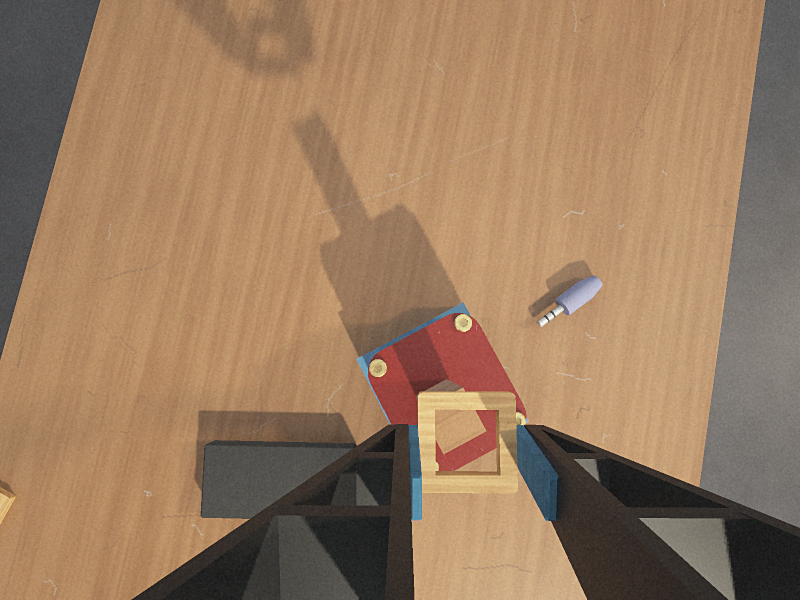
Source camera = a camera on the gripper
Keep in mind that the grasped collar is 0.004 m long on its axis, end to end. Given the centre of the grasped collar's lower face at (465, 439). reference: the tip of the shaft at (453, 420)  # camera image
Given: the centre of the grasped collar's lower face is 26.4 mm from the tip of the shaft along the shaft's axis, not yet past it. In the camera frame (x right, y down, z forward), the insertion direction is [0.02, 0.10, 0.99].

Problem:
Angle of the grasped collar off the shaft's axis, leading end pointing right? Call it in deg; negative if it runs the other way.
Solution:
0
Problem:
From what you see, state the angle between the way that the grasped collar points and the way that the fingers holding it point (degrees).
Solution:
12 deg
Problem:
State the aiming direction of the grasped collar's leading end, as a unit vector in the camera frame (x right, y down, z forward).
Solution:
[0.02, 0.10, 0.99]
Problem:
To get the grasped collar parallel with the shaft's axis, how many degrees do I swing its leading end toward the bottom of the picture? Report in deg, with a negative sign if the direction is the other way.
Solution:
0
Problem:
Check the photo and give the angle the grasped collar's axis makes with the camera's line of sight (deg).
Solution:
11 deg
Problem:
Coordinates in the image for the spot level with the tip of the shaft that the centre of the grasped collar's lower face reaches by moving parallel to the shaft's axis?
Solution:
(453, 423)
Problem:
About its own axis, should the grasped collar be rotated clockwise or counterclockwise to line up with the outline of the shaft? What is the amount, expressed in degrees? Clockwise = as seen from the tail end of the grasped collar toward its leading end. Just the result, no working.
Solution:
counterclockwise, 28 deg
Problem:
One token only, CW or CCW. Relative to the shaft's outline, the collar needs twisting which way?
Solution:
CCW
